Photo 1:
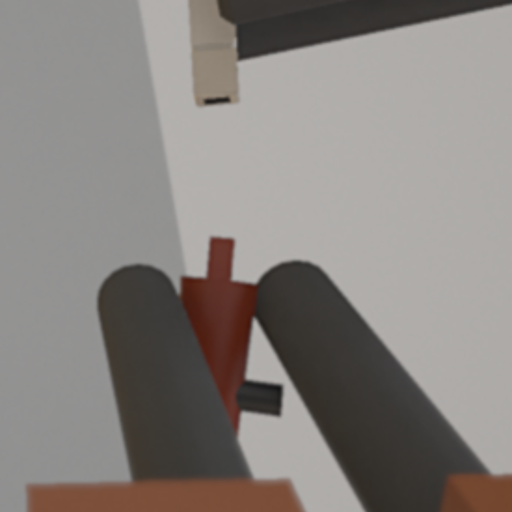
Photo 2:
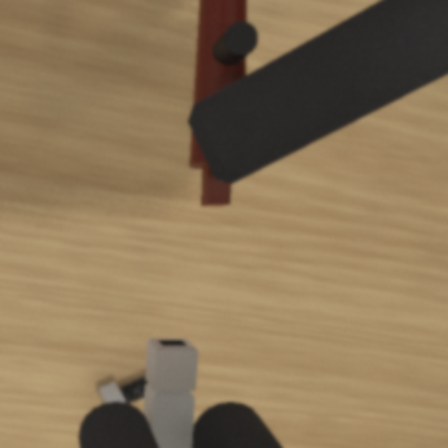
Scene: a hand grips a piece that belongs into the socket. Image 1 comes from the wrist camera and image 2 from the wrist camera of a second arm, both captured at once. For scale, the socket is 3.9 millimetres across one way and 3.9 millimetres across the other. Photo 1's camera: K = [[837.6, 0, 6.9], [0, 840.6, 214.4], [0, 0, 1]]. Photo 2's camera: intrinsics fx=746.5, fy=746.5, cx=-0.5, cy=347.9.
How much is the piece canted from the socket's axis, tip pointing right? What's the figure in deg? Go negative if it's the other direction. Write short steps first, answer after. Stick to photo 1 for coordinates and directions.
Tip at (222, 238)
10 mm back along its center line: (216, 305)
If it were straight, that would be at (226, 306)
The difference has a component of 10.2 px left
At about 7.05 px/mm, that's 10.2 / 7.05 = 1.4 mm
Its rear end leans asin(1.4 / 10) = 8° that way, so its tip points right
So: 8

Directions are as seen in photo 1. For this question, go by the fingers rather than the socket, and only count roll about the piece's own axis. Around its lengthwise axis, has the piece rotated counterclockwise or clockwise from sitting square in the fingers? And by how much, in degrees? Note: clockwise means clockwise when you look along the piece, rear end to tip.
counterclockwise, 15°

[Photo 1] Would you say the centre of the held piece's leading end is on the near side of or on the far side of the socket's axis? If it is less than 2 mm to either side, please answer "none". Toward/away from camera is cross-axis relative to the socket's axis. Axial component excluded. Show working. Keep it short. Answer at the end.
Photo 1: tip at (222, 238), socket at (217, 100)
Photo 2: tip at (215, 205), socket at (172, 342)
Let g be the gap along the axis, d the offset away from photo 1's camera, and s the offset to the right in photo 1
s ≈ -0.4 mm
In photo 1 it looks 20.1 mm out along the axis: 0.97 g + 0.25 d = 20.1
In photo 2 it looks 5.3 mm across the axis (right is positive): -0.98 d + 0.2 s = 5.3
Solving: g = 22.1 mm, d = -5.5 mm
So: near side

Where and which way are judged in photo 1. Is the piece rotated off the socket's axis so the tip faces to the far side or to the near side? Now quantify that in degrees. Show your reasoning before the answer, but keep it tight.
If it were straight, the piece would be seen about 84° from end-on
It's seen about 84° from end-on
Its rear end leans 84 - 84 = 0°
So: 0°
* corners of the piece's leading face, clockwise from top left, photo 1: (209, 235), (235, 237), (235, 240), (210, 238)
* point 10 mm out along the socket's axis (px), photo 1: (220, 163)
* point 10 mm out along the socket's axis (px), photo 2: (176, 282)
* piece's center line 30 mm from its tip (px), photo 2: (222, 5)
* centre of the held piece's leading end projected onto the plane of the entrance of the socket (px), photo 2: (205, 342)
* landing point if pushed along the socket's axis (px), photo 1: (214, 91)
